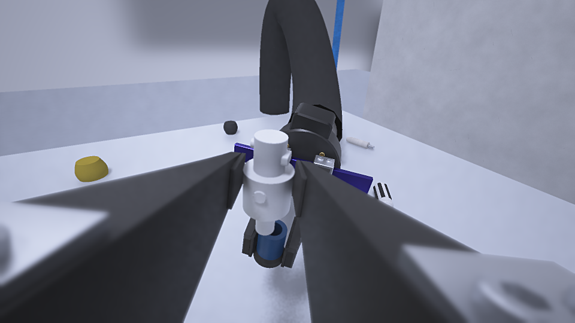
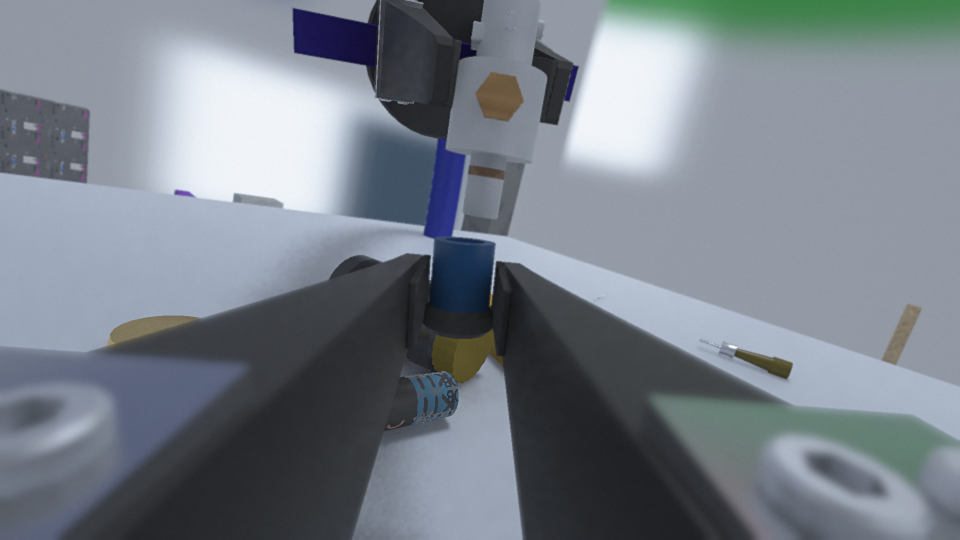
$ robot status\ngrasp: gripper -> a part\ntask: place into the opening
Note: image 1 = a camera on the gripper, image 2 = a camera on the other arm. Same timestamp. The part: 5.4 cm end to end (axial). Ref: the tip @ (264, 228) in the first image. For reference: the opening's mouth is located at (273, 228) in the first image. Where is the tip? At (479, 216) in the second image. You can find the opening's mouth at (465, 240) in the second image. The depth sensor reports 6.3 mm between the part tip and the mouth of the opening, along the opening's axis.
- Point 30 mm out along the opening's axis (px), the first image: (280, 187)
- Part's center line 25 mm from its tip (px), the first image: (267, 190)
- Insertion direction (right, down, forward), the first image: [-0.15, 0.84, 0.52]
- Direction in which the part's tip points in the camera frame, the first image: [-0.10, 0.87, 0.49]
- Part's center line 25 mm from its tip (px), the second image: (494, 121)
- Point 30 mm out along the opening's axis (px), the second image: (475, 120)
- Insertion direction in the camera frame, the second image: [-0.09, 0.98, 0.18]
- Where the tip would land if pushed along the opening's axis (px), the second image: (477, 238)
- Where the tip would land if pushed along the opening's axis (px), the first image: (263, 236)

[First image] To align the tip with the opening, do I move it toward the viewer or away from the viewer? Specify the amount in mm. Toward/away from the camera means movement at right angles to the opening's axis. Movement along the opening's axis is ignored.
6.8 mm away

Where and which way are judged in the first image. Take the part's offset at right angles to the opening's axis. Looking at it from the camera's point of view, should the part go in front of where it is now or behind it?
behind

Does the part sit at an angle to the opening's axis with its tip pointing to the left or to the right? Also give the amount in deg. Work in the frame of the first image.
3 degrees right

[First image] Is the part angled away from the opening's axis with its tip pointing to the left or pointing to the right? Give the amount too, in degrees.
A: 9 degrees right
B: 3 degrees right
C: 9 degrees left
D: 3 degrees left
B

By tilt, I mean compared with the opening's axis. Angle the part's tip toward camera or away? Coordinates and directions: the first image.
away

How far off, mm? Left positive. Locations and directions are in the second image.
-3.3 mm
